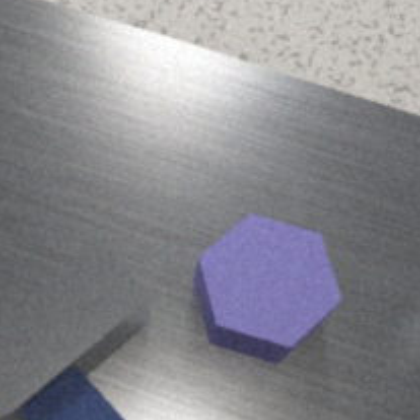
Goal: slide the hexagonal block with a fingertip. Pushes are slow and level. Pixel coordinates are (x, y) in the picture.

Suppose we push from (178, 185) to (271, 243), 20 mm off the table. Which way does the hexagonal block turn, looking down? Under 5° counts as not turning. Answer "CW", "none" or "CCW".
CW

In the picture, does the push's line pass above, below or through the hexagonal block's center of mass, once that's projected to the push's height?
Above it
